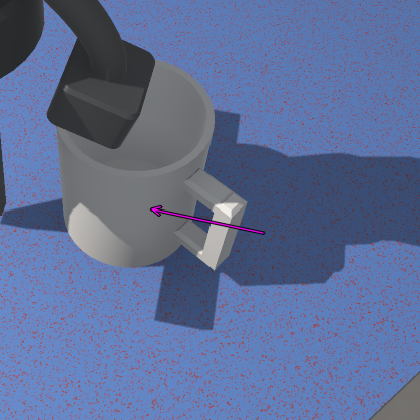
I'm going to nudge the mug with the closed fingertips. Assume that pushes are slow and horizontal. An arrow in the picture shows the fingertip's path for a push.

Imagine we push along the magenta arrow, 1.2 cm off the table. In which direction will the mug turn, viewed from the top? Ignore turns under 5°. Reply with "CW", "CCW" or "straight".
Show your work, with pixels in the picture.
The push goes from (263, 232) to (152, 209).
In the picture, it goes mostly left.
The center of mass is at (139, 180). Projected to the push's height, it's at (137, 205).
The push's line passes through the center of mass.
Pushing left, through the center of mass, slides it with almost no turn.
Answer: straight
